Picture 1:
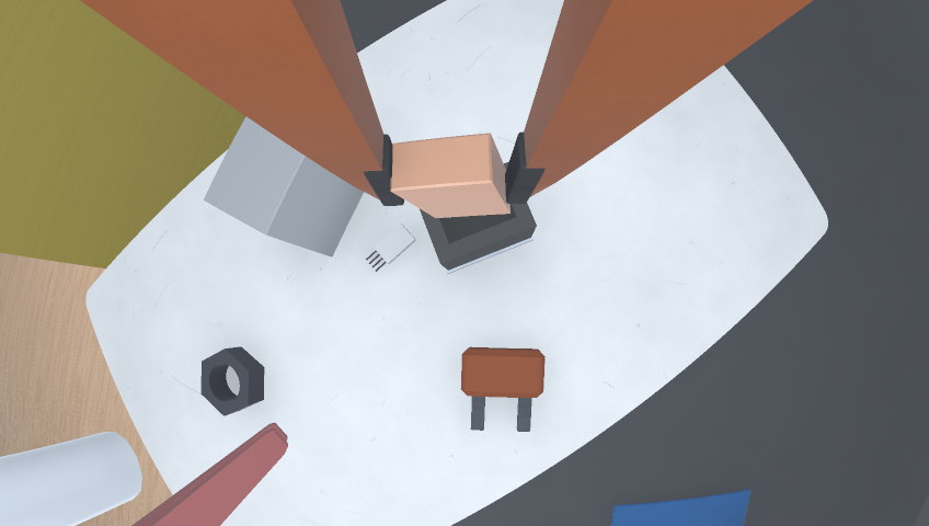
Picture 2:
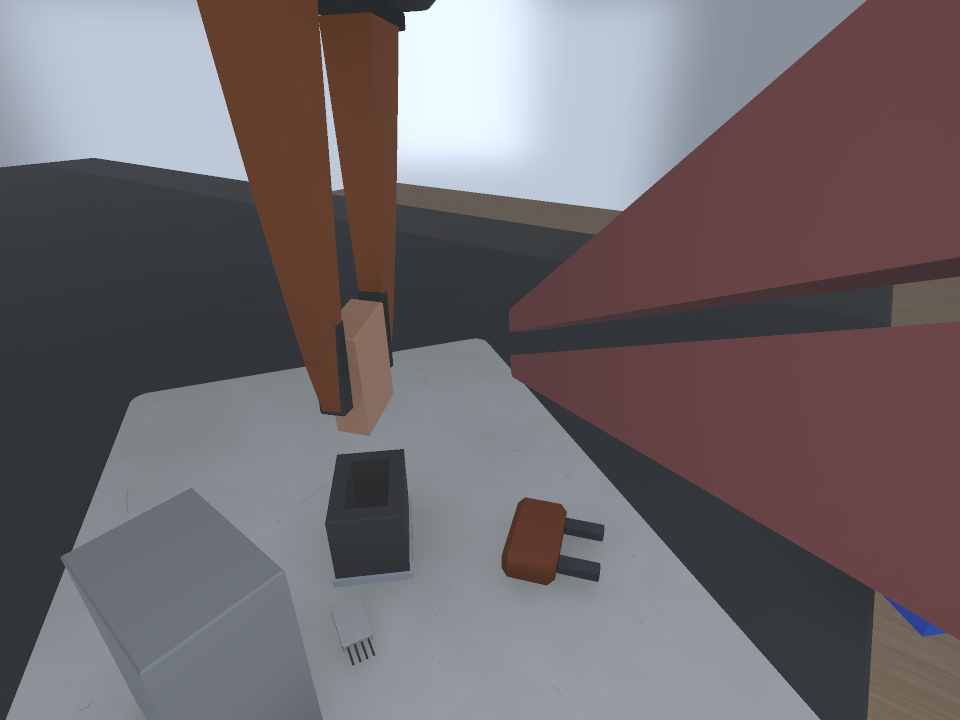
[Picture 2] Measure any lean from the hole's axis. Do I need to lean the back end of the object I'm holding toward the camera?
No.
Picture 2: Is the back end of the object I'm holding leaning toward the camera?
Yes.
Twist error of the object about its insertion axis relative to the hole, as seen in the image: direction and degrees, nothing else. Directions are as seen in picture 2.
clockwise 20°
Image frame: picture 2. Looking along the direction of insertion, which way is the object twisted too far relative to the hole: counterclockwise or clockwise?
clockwise
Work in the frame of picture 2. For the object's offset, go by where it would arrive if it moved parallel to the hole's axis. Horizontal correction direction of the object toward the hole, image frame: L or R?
L
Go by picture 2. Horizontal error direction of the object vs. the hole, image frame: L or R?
R
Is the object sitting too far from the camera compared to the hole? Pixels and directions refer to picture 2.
No
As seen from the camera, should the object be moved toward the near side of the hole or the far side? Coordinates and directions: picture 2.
far
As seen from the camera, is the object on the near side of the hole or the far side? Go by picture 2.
near
